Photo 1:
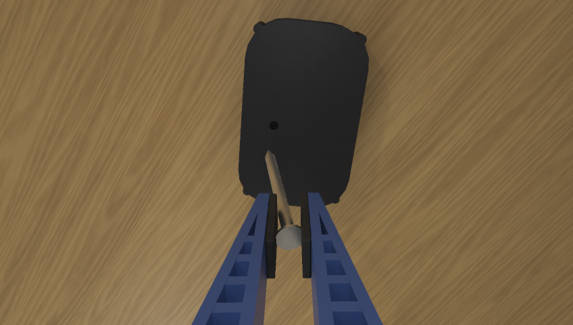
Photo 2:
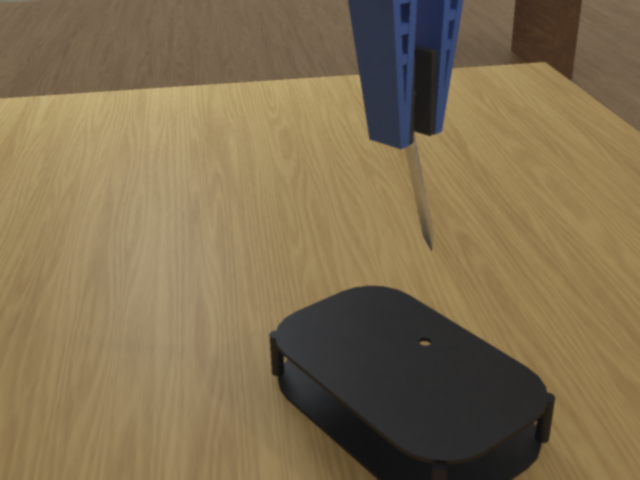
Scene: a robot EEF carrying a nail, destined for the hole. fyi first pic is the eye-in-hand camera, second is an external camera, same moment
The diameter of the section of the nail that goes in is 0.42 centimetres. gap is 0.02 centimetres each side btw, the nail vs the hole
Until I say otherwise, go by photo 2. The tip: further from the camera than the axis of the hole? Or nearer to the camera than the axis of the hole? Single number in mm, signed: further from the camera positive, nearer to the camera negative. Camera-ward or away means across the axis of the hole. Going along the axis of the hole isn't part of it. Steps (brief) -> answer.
Photo 2: tip at [431, 250], hole at [424, 341]
Photo 1: tip at [268, 150], hole at [273, 125]
Let g be the gap along the axis, d the offset away from photo 2's camera, and s the offset to the right in photo 2
s ≈ 0.9 mm
In photo 2 it looks 30.9 mm out along the axis: 0.81 g + 0.59 d = 30.9
In photo 1 it looks -0.9 mm across the axis (right is positive): -0.68 d - 0.73 s = -0.9
Solving: g = 37.9 mm, d = 0.4 mm
Final answer: 0.4

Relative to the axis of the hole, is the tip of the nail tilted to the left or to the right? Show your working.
Tip at [431, 250]
30 mm back along its center line: [416, 173]
If it were straight, that would be at [435, 169]
The difference has a component of 19.3 px to the left
At about 3.11 px/mm, that's 19.3 / 3.11 = 6.2 mm
Its back end leans asin(6.2 / 30) = 12° that way, so its tip points to the right
Final answer: Right

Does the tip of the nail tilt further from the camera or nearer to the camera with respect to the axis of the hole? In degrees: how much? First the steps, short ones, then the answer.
Tip at [431, 250]
30 mm back along its center line: [416, 173]
If it were straight, that would be at [435, 169]
The difference has a component of 1.9 px nearer to the camera
At about 1.26 px/mm, that's 1.9 / 1.26 = 1.5 mm
Its back end leans asin(1.5 / 30) = 3° that way, so its tip points further from the camera
Final answer: Further, 3°
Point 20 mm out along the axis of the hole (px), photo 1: [272, 138]
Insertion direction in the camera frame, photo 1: [0.01, -0.38, 0.92]
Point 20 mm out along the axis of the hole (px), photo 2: [427, 295]
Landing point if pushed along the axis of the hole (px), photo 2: [427, 340]
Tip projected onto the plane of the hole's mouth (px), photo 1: [272, 124]

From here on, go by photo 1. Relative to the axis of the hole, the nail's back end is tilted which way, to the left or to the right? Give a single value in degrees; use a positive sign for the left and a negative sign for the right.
-11

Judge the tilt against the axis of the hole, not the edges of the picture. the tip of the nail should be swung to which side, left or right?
right

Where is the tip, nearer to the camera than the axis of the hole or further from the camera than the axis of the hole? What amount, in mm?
Nearer, 0.3 mm

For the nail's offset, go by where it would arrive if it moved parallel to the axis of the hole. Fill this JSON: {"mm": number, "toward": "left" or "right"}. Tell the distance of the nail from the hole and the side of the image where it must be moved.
{"mm": 0.9, "toward": "right"}
